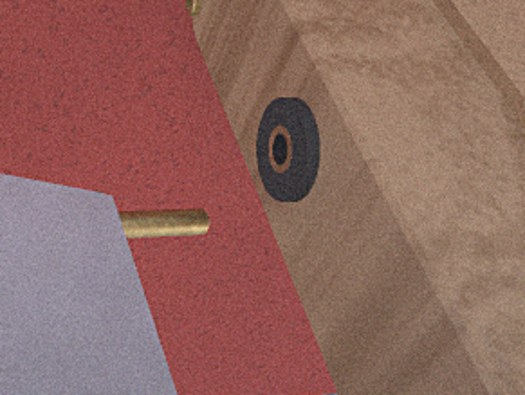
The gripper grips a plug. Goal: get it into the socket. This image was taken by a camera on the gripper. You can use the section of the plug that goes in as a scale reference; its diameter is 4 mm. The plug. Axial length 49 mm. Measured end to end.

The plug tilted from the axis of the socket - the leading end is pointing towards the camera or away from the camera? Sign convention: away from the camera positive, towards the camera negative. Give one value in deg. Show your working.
If it were straight, the plug would be seen about 67° from end-on
It's seen about 57° from end-on
Its tail end leans 67 - 57 = 10° towards the camera, so its leading end points away from the camera
Final answer: 10

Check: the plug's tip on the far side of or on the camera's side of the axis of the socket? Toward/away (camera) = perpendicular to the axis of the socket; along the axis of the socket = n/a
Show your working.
Leading end at [204, 221], socket at [280, 149]
Gap along the axis ≈ 6.8 mm
Pushed straight in, it lands at [246, 220]
Its miss has a component of 35.6 px away from the camera
Scale that way ≈ 3.12 px/mm
Offset = 35.6 / 3.12 = 11.4 mm
Final answer: far side

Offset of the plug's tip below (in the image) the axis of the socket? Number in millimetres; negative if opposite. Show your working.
Leading end at [204, 221], socket at [280, 149]
Gap along the axis ≈ 6.8 mm
Pushed straight in, it lands at [246, 220]
Its miss has a component of 71.1 px down in the image
Scale that way ≈ 6.77 px/mm
Offset = 71.1 / 6.77 = 10.5 mm
Final answer: 10.5
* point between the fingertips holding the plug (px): [35, 213]
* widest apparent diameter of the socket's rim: 32 px
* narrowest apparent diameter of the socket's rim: 16 px
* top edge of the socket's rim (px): [279, 133]
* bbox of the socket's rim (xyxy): [272, 133, 288, 165]
